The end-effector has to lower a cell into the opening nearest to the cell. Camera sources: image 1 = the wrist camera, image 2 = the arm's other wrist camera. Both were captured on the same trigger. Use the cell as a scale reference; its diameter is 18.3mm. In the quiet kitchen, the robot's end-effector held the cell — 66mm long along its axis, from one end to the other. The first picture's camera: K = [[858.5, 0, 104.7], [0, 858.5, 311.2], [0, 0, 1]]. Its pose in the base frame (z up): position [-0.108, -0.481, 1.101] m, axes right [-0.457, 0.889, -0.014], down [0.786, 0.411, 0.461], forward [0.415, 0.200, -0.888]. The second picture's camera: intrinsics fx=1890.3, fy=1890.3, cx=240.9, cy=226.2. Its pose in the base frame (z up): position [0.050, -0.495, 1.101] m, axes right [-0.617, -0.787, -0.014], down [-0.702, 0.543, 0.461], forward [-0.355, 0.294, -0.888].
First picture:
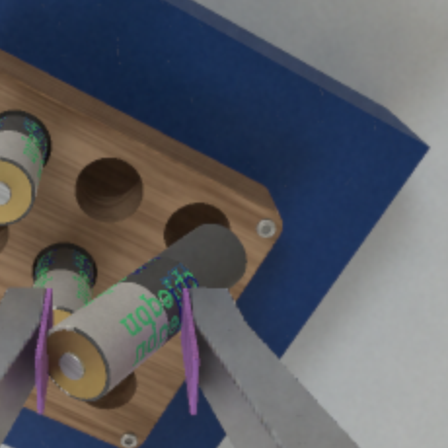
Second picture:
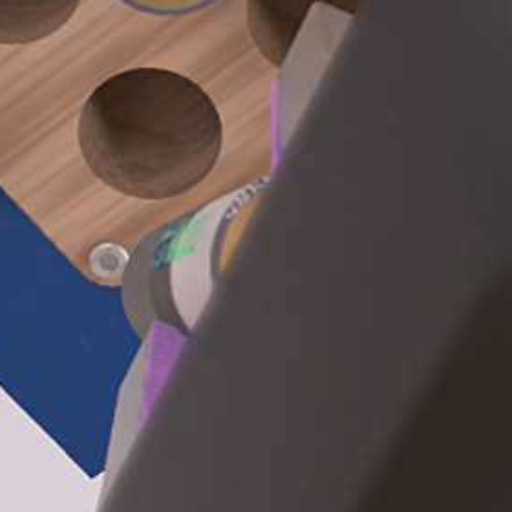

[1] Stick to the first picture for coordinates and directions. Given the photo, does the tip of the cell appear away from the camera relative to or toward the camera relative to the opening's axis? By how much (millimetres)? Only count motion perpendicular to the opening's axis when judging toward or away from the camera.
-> 8.0 mm toward
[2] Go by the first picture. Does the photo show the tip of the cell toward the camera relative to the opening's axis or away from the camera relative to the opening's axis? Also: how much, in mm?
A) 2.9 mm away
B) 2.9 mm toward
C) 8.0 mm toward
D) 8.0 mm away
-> C
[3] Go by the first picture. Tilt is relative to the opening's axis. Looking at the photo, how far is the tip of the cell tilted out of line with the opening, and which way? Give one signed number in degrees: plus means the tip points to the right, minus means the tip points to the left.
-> 33°
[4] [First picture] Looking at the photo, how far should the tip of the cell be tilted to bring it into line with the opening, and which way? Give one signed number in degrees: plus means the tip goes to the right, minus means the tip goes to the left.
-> -33°
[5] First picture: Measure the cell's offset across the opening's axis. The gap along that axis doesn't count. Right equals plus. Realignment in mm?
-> -3.9 mm
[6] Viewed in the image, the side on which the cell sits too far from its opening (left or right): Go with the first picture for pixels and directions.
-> Right
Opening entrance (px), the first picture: [197, 234]
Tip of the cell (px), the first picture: [216, 255]
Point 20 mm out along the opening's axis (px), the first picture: [203, 260]
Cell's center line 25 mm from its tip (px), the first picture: [169, 291]
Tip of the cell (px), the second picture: [191, 289]
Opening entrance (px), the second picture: [150, 134]
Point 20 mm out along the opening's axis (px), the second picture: [141, 196]
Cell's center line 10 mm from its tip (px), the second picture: [205, 286]
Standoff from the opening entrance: 36.2 mm
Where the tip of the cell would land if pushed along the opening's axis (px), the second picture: [200, 167]
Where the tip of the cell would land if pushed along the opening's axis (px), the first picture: [204, 207]
